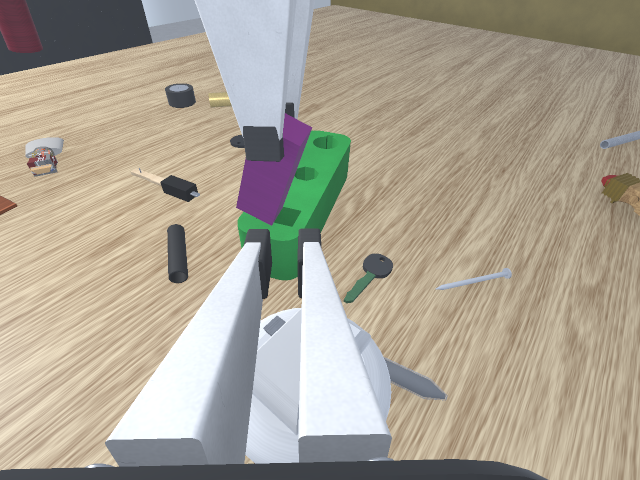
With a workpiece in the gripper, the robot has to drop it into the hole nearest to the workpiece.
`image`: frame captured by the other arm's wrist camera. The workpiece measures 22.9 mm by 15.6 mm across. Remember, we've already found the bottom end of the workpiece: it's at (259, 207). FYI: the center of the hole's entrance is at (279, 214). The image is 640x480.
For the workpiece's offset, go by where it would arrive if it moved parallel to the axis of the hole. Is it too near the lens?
Yes
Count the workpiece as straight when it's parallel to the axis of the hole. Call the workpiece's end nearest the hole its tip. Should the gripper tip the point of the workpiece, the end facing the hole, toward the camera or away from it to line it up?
Toward the camera
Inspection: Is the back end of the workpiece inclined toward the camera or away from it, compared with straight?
The back end is inclined 16° toward the camera.
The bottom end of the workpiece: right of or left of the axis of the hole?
Left
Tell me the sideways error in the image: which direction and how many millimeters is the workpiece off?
Left, 11.2 mm
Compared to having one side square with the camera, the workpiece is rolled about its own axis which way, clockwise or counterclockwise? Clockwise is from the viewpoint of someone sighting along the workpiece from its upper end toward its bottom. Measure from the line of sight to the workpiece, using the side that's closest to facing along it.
Clockwise
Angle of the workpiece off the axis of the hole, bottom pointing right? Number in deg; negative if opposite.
-14
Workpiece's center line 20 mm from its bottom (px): (266, 185)
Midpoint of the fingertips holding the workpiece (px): (274, 149)
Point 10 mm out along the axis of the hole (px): (278, 201)
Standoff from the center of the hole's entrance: 10.8 mm
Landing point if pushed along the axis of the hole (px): (261, 221)
